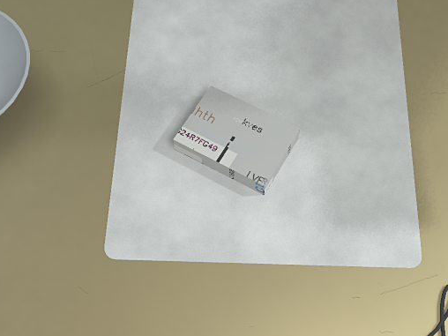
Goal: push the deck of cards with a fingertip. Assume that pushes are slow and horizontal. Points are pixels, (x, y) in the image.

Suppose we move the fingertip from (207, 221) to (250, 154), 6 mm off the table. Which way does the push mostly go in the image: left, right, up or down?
up

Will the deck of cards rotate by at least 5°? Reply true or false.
true
